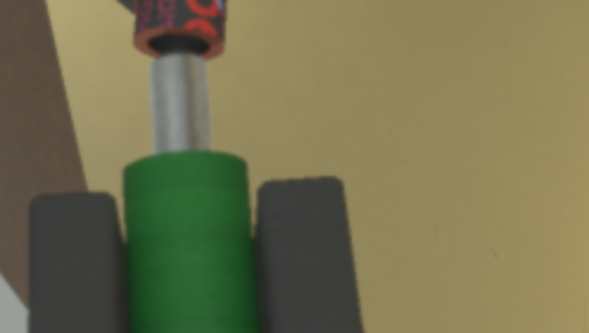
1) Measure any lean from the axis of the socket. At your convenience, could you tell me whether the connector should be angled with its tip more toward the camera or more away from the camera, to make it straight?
Toward
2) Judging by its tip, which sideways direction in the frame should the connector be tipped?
Right
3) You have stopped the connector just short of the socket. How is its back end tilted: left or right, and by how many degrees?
Right, 7°
